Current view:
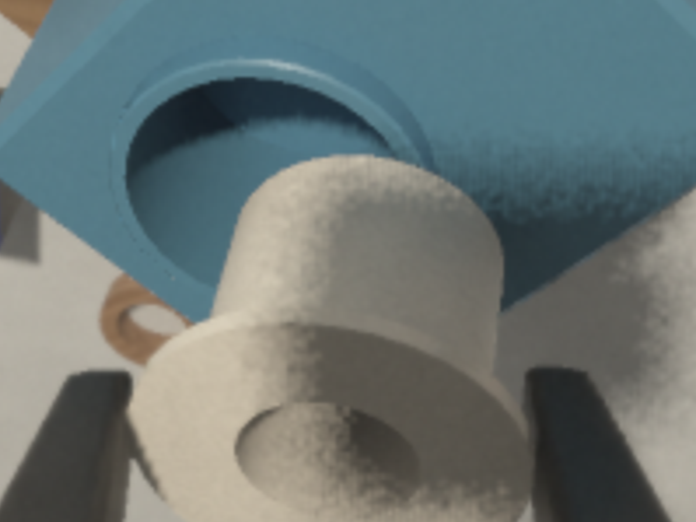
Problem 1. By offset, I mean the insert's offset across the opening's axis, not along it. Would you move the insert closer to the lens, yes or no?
Yes
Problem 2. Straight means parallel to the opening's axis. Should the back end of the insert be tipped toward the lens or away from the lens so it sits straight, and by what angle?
Toward the lens, 3°
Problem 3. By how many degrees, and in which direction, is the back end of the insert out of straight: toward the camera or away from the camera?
3°, away from the camera
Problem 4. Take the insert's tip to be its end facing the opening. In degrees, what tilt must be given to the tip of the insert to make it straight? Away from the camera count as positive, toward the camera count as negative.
+3°
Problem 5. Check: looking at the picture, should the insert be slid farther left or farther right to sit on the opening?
Farther left
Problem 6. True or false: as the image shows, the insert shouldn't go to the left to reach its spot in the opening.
False
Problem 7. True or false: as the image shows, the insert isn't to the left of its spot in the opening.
True
